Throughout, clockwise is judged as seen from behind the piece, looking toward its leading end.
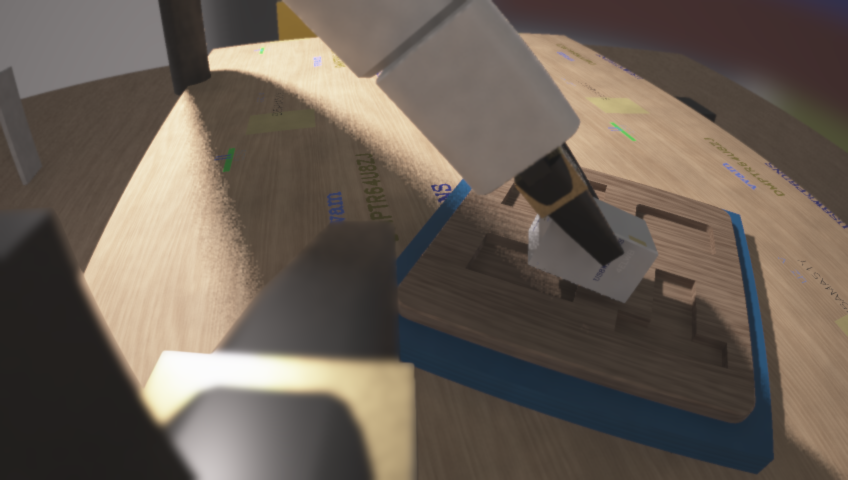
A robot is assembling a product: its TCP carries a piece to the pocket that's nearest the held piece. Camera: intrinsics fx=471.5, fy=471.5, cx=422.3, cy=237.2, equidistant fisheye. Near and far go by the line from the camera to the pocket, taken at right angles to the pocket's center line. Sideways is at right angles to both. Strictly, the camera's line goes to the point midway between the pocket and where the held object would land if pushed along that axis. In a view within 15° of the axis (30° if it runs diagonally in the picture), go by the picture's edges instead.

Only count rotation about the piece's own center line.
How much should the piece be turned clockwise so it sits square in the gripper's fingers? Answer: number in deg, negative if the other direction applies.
-7
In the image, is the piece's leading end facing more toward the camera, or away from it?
Away
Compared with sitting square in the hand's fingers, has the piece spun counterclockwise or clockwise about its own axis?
Clockwise
